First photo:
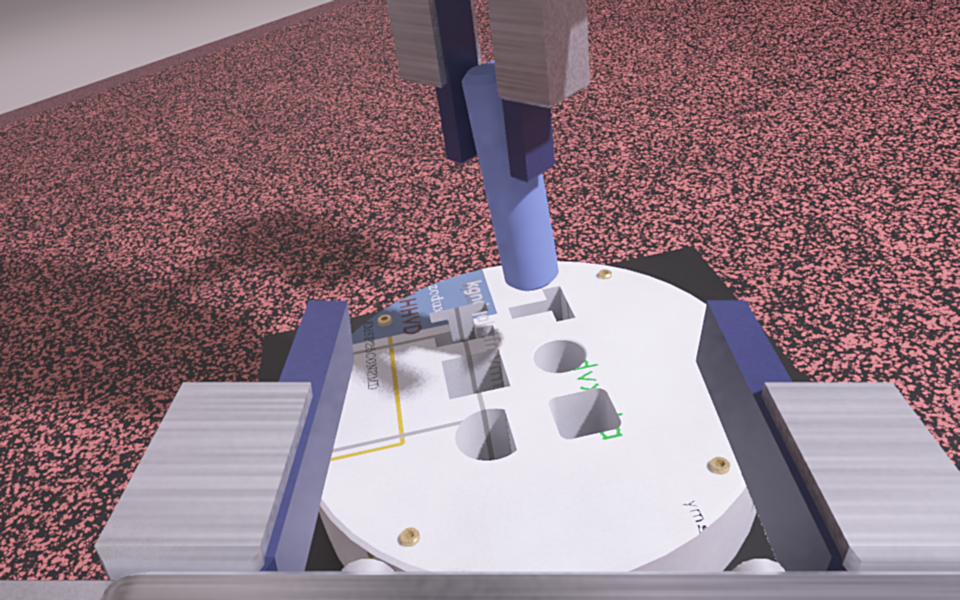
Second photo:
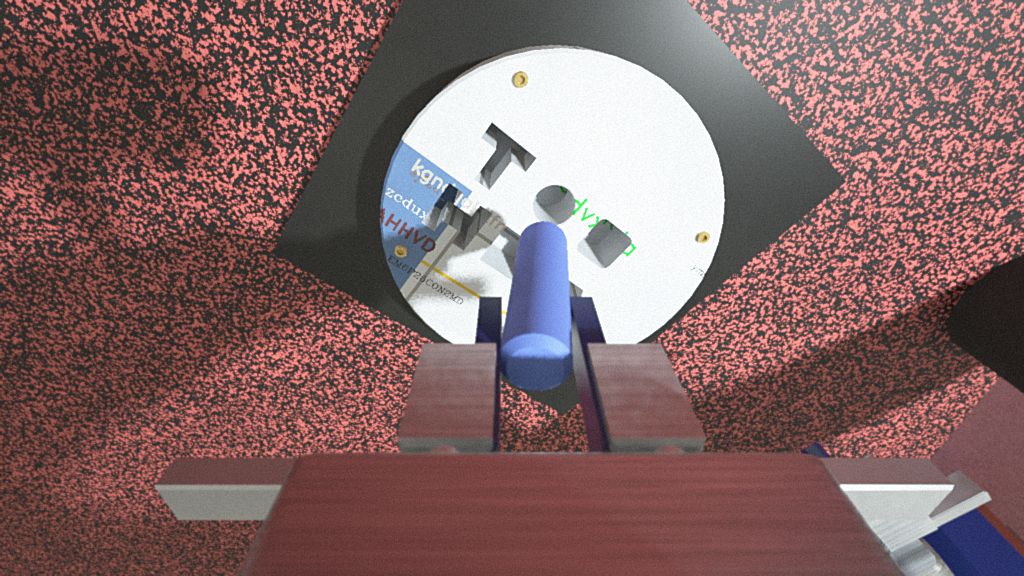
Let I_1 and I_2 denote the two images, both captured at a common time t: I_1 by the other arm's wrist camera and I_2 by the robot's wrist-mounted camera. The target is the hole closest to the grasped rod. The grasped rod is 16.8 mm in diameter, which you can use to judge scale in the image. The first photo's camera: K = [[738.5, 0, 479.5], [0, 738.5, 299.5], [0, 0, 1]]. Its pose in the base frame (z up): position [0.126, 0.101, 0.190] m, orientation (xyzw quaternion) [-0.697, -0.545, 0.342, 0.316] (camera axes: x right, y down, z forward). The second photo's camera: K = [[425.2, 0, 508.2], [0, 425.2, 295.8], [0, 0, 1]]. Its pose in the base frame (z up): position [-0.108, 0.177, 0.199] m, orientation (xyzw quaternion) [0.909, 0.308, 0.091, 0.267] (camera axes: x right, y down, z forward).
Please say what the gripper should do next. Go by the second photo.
Swing the grasped rod's rear end 5 degrees right, pivoting on its tip. Move the grasped rod 6.5 mm right and 0.6 mm towards the camera. Then slide it straight in.
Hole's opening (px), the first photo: (559, 355)
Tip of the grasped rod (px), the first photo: (532, 280)
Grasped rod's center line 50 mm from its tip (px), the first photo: (502, 122)
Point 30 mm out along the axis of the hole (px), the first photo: (552, 277)
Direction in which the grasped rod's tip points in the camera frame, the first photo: [0.20, 0.84, 0.51]
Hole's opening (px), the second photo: (553, 206)
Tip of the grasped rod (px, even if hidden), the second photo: (543, 241)
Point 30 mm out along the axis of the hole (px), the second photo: (561, 238)
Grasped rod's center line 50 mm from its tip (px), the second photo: (537, 328)
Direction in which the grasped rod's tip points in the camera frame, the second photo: [0.09, -0.54, 0.84]
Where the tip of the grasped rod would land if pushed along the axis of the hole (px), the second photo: (538, 211)
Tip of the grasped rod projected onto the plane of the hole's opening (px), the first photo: (540, 351)

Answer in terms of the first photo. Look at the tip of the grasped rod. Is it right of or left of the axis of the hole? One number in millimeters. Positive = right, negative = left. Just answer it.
-6.0

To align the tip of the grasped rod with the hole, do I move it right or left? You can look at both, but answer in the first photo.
Right
